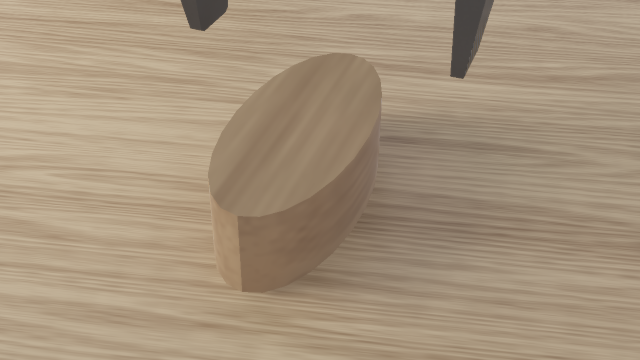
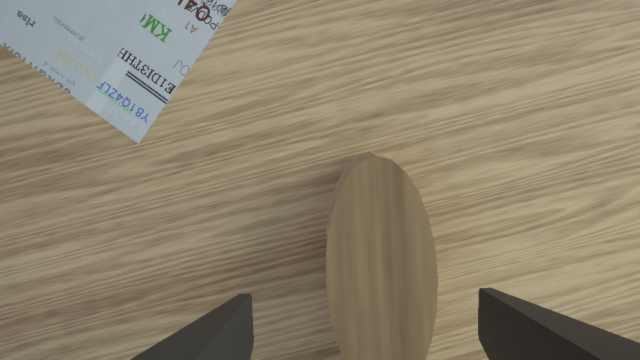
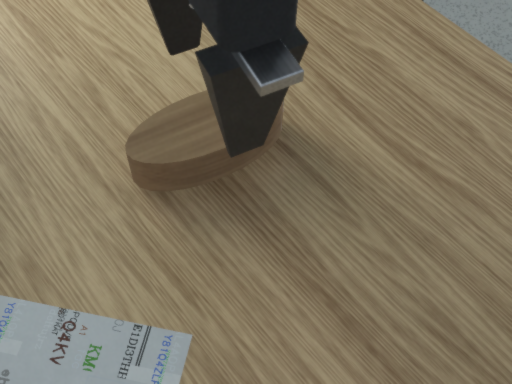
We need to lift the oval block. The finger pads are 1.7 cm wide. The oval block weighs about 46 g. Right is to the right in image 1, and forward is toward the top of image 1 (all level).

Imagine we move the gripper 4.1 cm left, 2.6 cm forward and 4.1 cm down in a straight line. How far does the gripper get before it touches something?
About 4.3 cm
